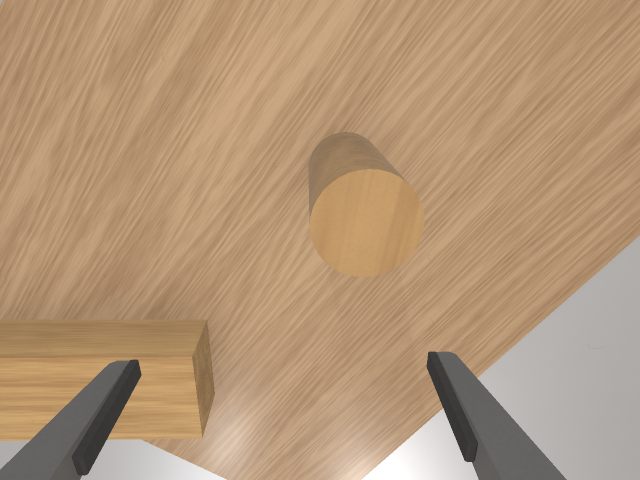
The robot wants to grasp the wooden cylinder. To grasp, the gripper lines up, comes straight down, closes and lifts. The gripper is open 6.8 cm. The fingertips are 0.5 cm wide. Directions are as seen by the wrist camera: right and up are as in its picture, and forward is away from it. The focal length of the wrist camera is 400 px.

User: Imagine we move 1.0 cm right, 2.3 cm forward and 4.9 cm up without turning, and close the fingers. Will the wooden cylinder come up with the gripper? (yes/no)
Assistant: no

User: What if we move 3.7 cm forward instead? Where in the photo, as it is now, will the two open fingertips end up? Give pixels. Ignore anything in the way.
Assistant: (190, 331) and (397, 325)

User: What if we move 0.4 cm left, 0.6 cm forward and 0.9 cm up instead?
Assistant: (133, 321) and (402, 315)

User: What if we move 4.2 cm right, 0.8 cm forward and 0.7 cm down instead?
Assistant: (319, 382) and (580, 375)

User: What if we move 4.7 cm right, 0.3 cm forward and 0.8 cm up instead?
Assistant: (337, 329) and (612, 322)

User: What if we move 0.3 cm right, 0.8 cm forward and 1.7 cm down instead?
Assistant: (168, 424) and (431, 416)

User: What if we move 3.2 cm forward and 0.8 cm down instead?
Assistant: (186, 358) and (400, 353)
